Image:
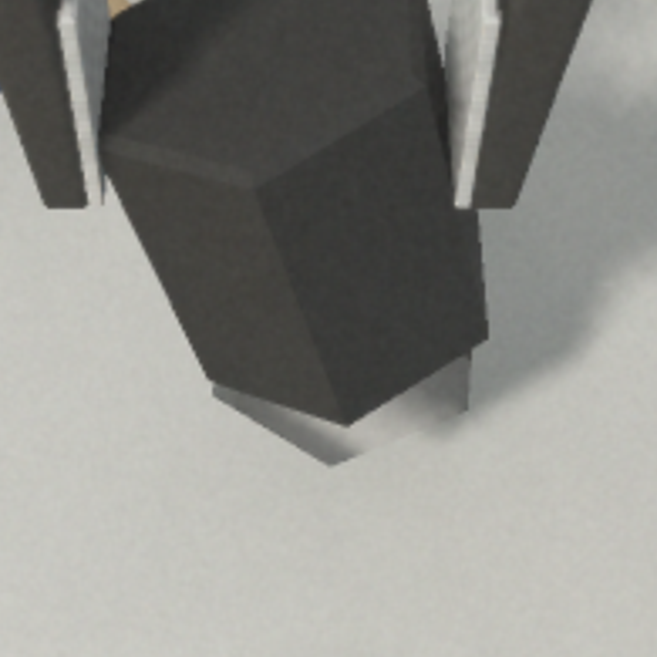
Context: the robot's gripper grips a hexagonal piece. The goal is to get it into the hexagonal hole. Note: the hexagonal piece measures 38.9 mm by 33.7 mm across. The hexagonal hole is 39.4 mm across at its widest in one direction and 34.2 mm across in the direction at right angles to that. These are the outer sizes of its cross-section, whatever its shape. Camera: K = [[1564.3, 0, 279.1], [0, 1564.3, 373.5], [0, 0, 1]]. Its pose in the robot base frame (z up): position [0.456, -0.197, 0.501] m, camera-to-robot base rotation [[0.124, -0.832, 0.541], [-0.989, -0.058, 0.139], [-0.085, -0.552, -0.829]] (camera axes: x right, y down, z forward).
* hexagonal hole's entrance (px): (345,342)
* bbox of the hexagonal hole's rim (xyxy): [214, 234, 475, 460]
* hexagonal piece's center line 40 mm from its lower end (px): (259,56)
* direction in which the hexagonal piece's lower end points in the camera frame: [0.25, 0.59, 0.76]
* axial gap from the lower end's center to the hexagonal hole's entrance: 21.4 mm
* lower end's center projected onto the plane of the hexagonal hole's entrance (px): (354,397)
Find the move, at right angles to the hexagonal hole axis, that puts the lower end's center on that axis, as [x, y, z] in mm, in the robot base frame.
[8.9, 2.1, 0.0]
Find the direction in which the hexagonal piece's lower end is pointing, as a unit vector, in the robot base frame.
[-0.05, -0.18, -0.98]
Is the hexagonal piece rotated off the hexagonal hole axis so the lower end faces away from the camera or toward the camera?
toward
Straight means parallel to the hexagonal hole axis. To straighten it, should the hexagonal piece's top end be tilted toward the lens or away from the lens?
Toward the lens, 5 degrees.
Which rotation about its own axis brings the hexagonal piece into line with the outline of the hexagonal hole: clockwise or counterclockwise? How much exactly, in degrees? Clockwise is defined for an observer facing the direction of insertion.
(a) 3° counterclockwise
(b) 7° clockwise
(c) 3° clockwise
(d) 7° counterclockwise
b
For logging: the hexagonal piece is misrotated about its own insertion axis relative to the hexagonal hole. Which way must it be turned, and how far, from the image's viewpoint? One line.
clockwise 7 degrees
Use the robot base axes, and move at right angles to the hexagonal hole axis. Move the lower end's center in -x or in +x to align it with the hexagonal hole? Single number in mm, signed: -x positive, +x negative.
-8.9
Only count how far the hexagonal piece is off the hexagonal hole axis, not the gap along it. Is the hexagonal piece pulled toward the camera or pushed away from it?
pulled
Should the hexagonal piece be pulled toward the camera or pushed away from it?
pushed
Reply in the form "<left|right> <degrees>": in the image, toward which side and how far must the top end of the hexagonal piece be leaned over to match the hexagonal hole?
right 10
